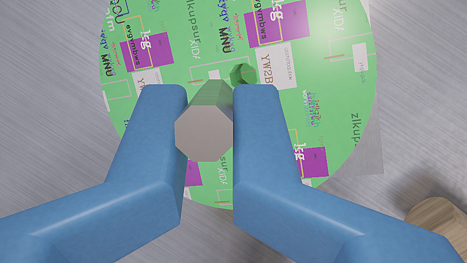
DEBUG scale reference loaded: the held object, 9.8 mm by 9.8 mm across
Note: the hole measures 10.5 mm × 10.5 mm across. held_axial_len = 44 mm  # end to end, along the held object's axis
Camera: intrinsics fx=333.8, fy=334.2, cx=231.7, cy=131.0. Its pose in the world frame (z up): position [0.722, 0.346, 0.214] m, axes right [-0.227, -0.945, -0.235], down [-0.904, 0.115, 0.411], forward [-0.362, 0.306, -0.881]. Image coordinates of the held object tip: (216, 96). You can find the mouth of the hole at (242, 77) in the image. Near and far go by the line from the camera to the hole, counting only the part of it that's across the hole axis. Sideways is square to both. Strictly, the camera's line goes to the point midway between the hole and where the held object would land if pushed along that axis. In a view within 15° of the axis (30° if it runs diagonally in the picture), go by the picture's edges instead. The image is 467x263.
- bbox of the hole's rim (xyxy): [229, 63, 256, 91]
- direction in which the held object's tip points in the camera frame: [0.00, -0.25, 0.97]
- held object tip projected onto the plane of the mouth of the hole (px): (243, 79)
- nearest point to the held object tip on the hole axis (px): (215, 93)
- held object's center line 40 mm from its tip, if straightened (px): (149, 136)
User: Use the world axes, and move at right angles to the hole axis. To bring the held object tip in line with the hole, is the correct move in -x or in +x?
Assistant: +x
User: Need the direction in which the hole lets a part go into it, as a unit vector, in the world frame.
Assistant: [-0.14, 0.00, -0.99]
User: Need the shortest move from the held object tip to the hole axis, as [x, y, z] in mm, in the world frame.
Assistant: [0.8, 0.0, -0.1]
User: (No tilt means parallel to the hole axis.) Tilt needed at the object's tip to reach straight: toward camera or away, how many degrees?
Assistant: Toward, 14°
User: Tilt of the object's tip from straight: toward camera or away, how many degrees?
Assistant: Away, 14°
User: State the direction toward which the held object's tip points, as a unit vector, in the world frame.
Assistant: [-0.13, 0.27, -0.96]
